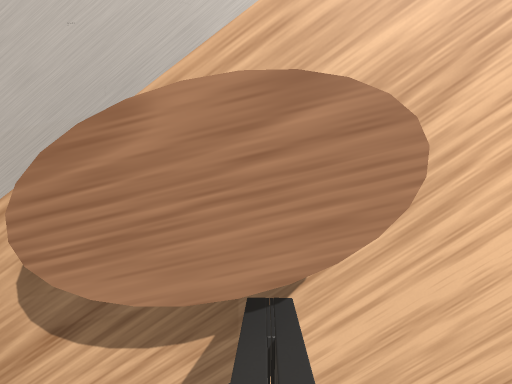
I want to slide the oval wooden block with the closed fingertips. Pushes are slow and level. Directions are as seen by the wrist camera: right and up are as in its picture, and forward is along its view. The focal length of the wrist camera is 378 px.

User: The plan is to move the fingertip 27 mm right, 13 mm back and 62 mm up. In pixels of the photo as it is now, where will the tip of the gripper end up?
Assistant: (367, 117)

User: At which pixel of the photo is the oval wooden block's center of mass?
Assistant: (219, 183)

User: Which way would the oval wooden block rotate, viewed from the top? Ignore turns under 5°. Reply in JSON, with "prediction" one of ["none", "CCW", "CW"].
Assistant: {"prediction": "CCW"}
